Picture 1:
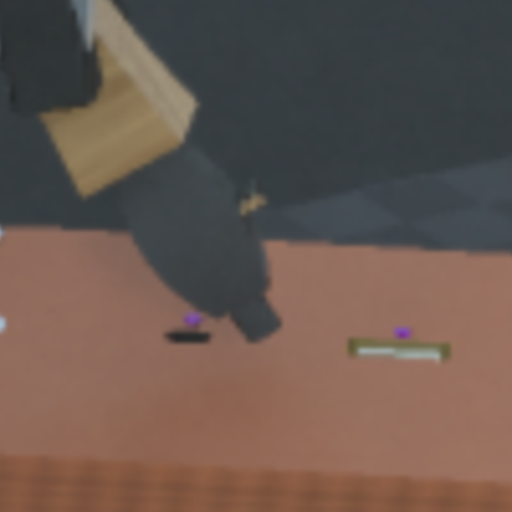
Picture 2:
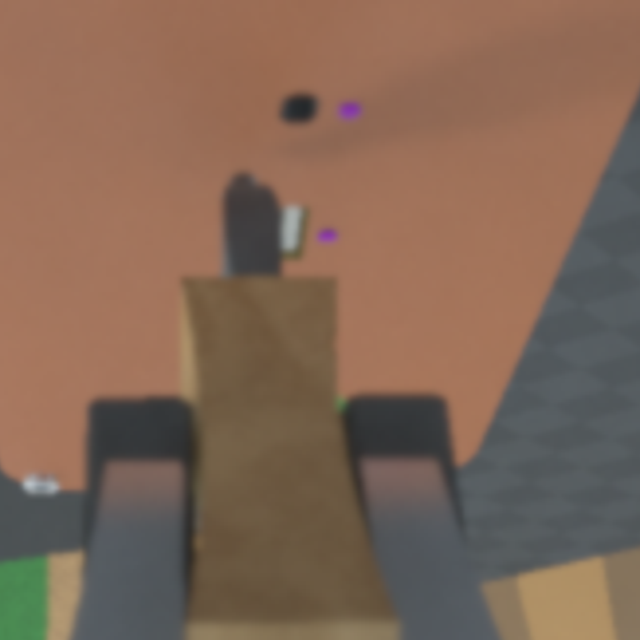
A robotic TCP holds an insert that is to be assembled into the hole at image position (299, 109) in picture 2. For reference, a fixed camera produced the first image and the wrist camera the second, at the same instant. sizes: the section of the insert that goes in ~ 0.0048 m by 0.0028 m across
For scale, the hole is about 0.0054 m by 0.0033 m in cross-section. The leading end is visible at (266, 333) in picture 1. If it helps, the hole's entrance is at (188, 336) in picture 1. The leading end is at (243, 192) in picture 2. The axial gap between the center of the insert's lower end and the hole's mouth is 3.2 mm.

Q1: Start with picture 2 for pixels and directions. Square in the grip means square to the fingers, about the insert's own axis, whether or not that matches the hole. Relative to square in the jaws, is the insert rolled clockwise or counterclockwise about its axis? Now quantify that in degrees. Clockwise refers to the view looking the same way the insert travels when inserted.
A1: Hard to tell from this view: probably between 5° clockwise and 24° counterclockwise. I'd look again from closer, or from another side.
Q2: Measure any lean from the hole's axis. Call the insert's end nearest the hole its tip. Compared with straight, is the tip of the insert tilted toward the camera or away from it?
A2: The tip is tilted 33° away from the camera.
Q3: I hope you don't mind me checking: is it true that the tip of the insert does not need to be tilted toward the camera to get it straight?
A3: No
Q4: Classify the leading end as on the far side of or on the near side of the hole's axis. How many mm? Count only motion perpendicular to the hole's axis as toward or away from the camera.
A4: Far side, 9.4 mm
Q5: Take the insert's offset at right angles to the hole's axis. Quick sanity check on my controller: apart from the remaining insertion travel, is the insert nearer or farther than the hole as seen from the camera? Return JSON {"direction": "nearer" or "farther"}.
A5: {"direction": "farther"}
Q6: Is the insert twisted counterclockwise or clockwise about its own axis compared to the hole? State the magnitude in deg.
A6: Can't tell exactly from this view: somewhere between 17° clockwise and 13° counterclockwise. I'd look again from closer, or from another side.
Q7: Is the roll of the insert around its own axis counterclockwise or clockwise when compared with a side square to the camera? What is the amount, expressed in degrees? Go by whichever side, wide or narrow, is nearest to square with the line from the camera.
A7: Hard to tell from this view: probably between 17° clockwise and 17° counterclockwise. A closer look or another angle would help.
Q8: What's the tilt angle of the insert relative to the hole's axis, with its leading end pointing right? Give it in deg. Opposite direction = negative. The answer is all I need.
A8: -2
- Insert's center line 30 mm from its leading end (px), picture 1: (125, 127)
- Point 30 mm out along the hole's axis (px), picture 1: (189, 100)
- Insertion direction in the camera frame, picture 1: [-0.05, 0.93, 0.37]
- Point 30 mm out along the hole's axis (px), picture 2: (322, 421)
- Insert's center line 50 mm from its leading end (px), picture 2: (274, 536)
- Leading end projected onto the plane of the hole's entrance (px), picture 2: (241, 163)
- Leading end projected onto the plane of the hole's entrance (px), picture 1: (265, 358)
